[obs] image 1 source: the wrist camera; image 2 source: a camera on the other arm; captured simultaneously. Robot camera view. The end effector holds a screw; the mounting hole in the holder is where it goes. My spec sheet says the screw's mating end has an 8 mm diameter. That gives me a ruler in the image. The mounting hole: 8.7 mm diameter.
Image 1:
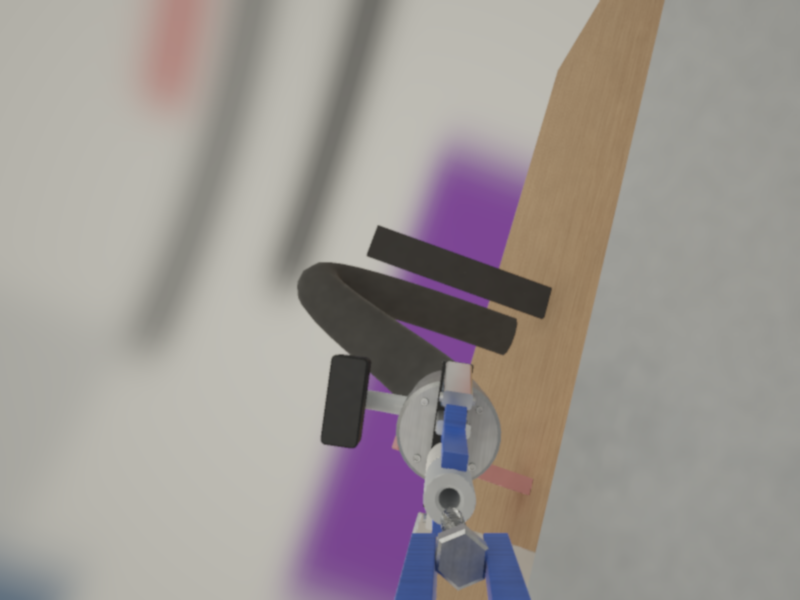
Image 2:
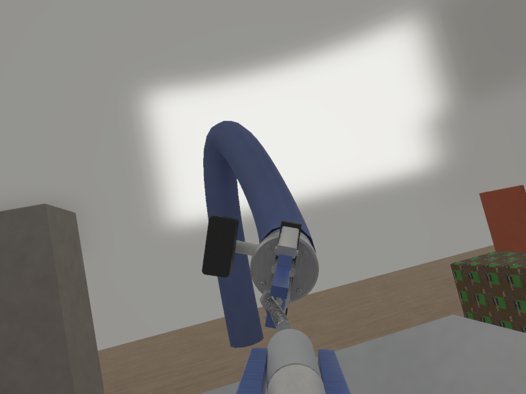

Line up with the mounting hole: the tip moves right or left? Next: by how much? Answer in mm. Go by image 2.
1.5 mm right
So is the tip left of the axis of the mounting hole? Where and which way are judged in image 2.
Yes
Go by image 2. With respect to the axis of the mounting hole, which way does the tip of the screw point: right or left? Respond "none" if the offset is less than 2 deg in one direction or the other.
Right
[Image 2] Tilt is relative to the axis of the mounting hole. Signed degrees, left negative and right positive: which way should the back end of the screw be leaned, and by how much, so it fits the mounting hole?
+8°
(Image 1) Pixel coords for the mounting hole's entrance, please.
(449, 500)
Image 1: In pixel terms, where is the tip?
(451, 519)
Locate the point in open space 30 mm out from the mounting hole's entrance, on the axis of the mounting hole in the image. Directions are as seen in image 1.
(451, 527)
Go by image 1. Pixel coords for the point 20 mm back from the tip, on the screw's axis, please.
(455, 532)
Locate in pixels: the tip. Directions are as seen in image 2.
(283, 327)
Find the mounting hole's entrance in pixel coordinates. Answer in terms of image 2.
(290, 351)
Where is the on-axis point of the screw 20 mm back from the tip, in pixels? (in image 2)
(277, 314)
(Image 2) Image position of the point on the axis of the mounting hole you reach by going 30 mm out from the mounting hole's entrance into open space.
(286, 324)
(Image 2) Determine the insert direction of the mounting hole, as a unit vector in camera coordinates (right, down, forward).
[-0.01, 0.02, -1.00]
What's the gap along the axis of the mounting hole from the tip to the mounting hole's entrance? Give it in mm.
26.1 mm
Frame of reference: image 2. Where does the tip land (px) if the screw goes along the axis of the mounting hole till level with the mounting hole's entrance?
(286, 351)
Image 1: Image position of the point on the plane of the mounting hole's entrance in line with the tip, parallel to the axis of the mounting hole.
(450, 496)
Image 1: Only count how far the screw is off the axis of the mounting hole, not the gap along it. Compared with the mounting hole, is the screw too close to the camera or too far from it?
Too close
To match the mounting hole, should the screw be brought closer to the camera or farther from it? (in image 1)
Farther
